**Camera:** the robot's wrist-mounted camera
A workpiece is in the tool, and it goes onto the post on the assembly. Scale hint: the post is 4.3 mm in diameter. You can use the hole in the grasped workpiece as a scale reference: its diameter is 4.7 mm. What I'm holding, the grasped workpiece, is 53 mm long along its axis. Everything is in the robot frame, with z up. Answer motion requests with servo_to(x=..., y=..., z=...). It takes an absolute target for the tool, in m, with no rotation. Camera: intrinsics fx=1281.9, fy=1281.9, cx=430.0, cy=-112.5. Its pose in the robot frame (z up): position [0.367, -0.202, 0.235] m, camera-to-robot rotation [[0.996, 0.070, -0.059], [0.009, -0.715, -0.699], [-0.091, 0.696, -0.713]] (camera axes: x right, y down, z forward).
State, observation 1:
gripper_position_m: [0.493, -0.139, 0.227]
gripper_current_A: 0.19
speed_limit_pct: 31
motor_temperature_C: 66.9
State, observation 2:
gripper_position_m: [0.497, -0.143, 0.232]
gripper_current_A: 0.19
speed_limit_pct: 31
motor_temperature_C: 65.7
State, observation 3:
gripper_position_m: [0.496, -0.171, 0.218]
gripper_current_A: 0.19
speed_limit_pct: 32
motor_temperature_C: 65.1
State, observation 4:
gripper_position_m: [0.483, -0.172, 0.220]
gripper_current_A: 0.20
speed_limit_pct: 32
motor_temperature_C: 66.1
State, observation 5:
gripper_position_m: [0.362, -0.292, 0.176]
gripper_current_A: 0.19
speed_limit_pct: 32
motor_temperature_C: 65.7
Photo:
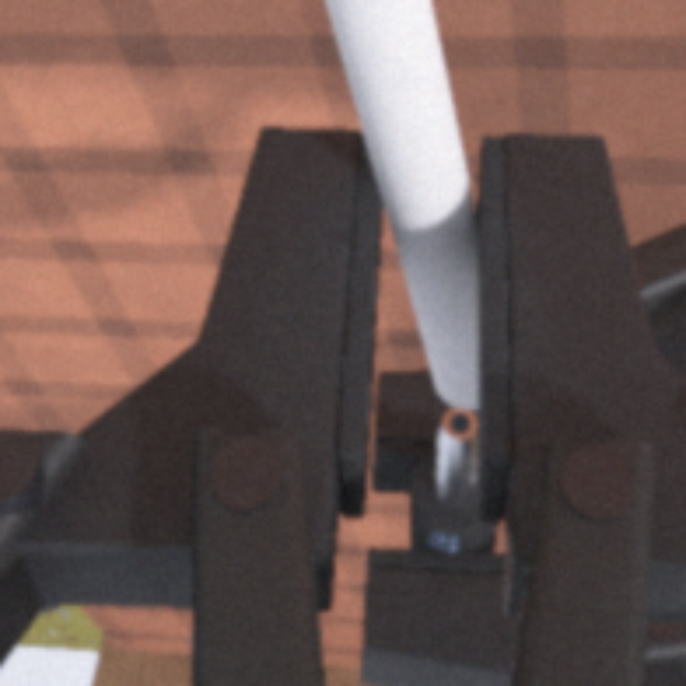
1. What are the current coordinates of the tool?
[0.362, -0.292, 0.176]

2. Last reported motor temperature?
65.7 C

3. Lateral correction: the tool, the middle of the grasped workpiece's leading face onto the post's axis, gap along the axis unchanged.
servo_to(x=0.361, y=-0.292, z=0.175)

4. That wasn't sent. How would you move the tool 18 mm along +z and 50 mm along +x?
servo_to(x=0.412, y=-0.292, z=0.194)
